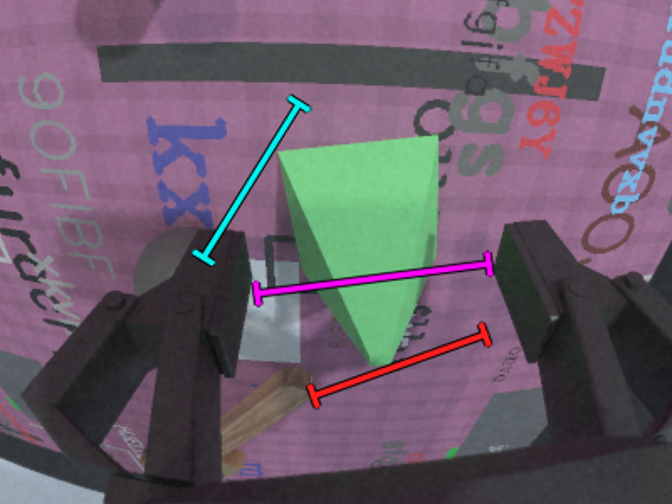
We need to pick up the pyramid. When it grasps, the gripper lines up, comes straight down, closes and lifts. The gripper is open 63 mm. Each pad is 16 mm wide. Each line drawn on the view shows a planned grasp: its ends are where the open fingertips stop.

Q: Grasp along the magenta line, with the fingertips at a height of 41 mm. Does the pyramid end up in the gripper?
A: Yes
